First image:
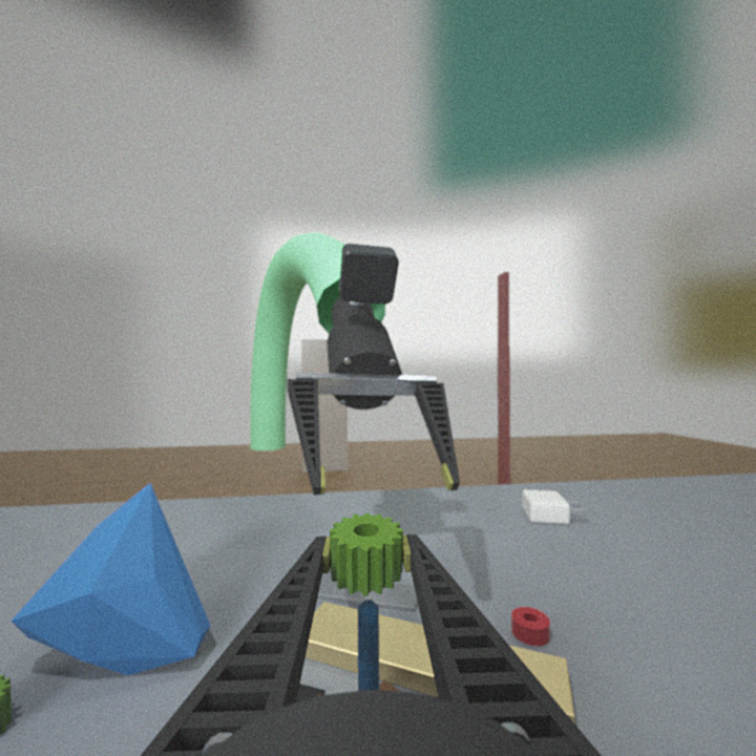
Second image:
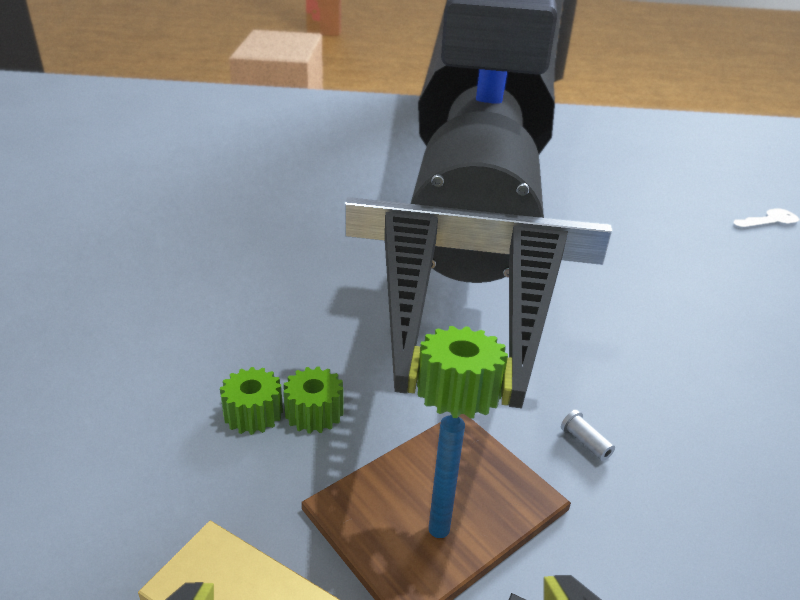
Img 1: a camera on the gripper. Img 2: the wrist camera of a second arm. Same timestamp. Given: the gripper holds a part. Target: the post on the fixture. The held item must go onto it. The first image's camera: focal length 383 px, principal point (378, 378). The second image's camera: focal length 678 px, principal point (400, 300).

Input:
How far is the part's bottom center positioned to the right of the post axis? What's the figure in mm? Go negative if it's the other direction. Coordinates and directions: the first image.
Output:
-1
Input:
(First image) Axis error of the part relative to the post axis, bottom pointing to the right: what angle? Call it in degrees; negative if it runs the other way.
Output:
-0.2
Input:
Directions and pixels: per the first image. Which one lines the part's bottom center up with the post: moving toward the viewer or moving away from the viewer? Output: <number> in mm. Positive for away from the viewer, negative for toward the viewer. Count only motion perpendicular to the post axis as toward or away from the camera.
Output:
1
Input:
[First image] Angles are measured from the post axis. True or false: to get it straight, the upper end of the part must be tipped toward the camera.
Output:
False
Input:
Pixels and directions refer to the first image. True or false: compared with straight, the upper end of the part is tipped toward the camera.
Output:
True
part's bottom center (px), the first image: (366, 571)
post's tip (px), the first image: (368, 603)
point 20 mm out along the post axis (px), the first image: (367, 548)
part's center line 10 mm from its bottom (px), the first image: (366, 545)
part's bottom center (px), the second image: (458, 391)
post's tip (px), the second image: (453, 420)
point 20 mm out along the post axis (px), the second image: (459, 373)
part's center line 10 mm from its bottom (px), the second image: (462, 365)
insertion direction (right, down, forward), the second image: [-0.05, 0.81, 0.58]
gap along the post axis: 12 mm
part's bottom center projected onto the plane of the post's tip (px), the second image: (455, 419)
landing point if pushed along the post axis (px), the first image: (366, 604)
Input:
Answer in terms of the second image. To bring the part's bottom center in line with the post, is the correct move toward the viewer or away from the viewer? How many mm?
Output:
1 mm toward
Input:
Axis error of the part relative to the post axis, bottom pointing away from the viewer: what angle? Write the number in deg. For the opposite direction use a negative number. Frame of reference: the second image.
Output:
-6.3
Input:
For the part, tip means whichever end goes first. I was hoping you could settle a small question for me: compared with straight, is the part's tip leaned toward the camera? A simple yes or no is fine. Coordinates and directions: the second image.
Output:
Yes
